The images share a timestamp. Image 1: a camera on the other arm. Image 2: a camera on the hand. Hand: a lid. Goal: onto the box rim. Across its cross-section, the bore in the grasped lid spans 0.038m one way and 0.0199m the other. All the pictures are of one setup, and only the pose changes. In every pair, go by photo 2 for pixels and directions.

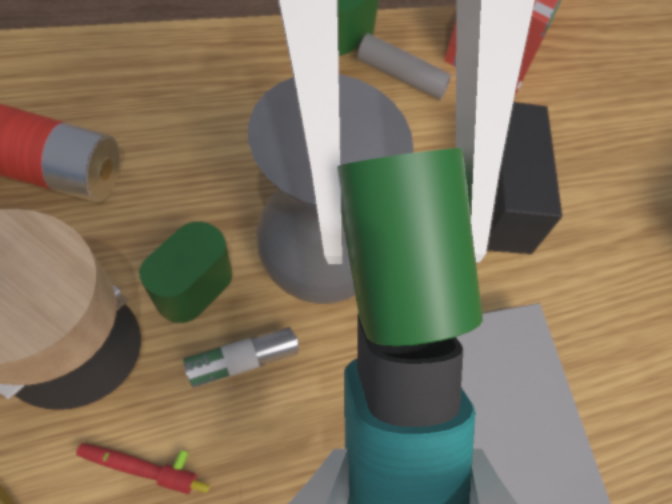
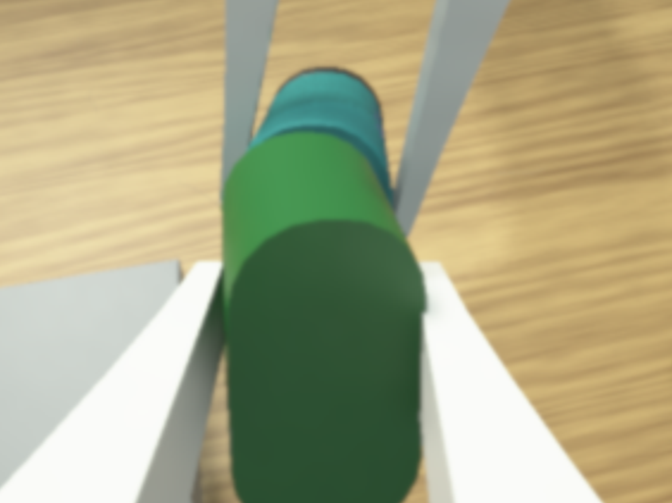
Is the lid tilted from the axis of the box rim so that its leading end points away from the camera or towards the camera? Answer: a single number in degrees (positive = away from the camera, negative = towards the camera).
-5
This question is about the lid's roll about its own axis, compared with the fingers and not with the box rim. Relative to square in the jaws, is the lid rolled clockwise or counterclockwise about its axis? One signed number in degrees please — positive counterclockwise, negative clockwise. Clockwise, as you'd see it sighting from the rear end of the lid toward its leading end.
0
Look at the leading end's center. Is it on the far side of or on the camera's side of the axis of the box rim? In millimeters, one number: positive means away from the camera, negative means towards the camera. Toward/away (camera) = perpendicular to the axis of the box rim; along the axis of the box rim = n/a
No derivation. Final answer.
-3
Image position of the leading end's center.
(300,265)
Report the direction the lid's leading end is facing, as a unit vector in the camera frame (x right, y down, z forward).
[-0.16, -0.22, 0.96]

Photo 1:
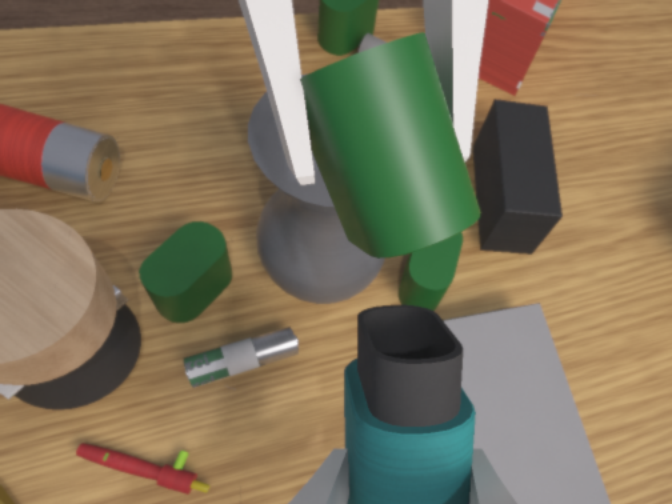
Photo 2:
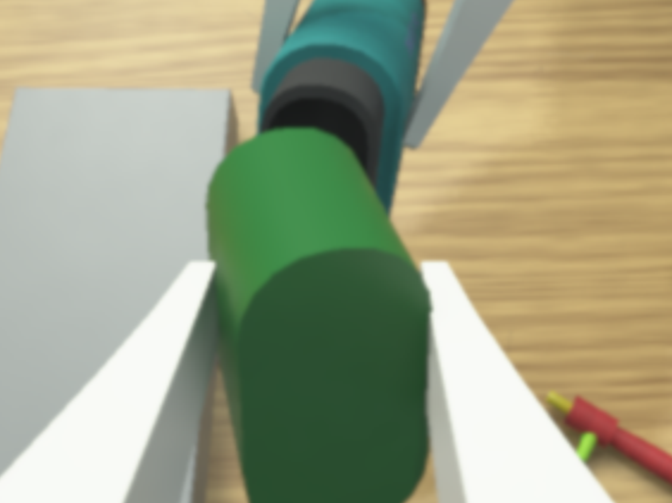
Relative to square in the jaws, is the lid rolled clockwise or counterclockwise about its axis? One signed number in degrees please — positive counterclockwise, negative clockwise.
0
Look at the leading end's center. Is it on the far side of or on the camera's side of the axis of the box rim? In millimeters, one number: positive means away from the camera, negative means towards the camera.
0
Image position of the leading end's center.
(287,256)
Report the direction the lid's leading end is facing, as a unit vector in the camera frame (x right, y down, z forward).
[-0.25, -0.34, 0.91]

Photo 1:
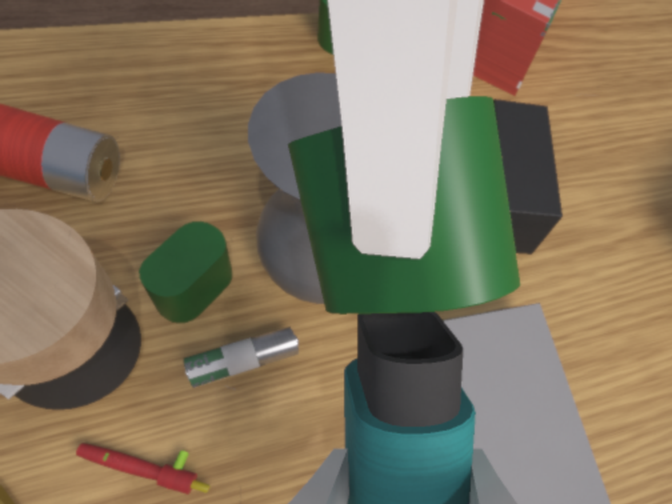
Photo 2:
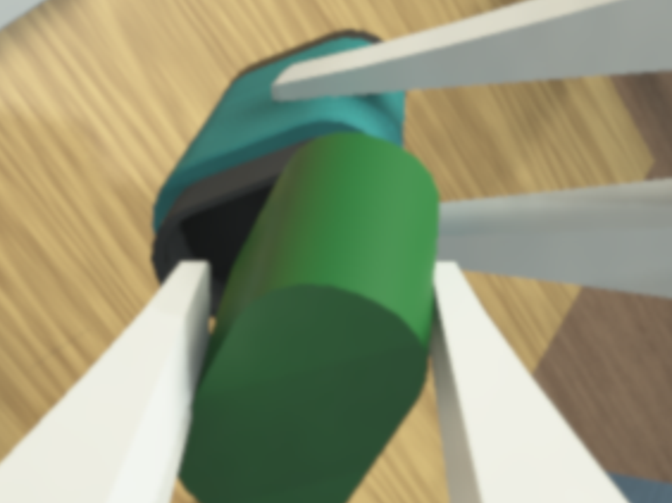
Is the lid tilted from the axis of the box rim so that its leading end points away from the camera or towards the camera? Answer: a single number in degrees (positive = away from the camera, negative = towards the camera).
-14
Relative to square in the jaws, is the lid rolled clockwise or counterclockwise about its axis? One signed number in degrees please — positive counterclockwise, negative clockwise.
-24
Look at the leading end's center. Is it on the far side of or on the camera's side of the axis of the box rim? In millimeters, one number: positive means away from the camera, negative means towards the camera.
-7
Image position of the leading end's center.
(331,247)
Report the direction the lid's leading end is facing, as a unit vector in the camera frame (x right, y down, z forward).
[0.11, -0.44, 0.89]
